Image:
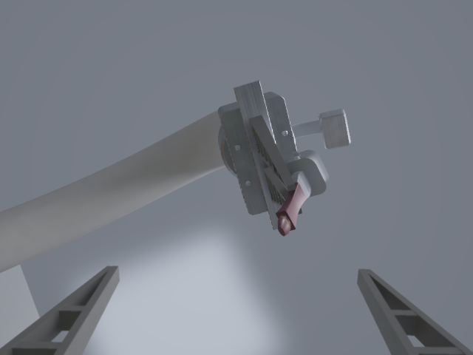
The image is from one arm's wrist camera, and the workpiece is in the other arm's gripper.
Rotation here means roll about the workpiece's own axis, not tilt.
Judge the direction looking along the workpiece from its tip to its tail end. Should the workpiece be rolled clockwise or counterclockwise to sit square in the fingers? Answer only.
Clockwise
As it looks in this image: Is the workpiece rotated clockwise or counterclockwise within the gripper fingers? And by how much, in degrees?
Counterclockwise, 10.8°
